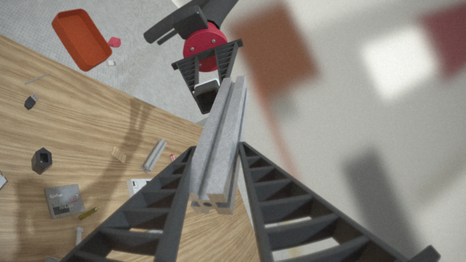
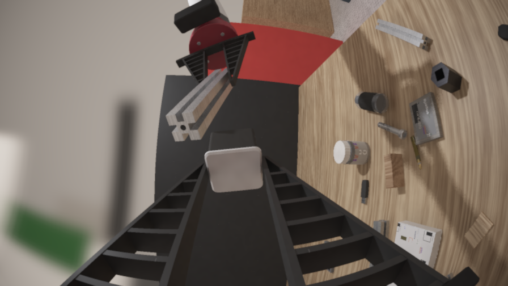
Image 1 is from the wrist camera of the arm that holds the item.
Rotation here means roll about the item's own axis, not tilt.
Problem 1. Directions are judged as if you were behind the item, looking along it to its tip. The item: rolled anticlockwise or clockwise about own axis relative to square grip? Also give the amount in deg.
Anticlockwise, 9 deg

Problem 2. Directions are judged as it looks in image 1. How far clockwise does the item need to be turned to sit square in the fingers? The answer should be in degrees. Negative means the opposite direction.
9

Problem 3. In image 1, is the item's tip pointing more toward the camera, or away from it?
Away
